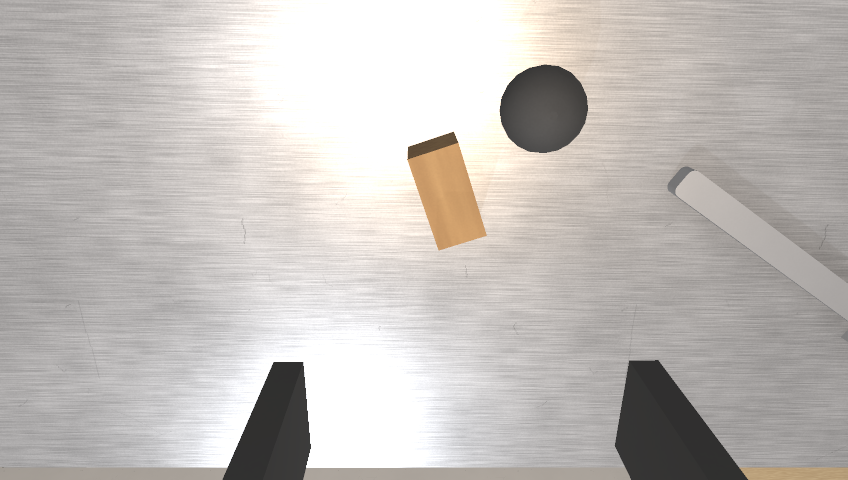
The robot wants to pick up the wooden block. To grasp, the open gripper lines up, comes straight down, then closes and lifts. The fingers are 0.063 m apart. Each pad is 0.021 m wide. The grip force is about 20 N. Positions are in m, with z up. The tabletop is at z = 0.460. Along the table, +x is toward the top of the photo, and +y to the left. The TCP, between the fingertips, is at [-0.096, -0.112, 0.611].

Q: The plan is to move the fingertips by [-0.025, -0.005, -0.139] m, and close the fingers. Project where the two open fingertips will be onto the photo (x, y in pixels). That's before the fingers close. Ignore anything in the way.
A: [379, 252] and [514, 252]

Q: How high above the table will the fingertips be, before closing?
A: 0.012 m

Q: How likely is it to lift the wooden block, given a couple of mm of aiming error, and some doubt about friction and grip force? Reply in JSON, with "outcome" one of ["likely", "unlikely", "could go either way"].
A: {"outcome": "unlikely"}

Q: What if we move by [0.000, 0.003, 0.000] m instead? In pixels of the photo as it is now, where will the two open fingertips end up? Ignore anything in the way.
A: [294, 402] and [605, 400]

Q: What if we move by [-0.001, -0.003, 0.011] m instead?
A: [314, 447] and [656, 444]

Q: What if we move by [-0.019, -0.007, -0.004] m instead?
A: [348, 461] and [630, 459]

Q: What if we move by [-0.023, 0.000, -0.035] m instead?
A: [338, 389] and [563, 388]

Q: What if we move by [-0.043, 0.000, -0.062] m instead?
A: [352, 386] and [536, 385]
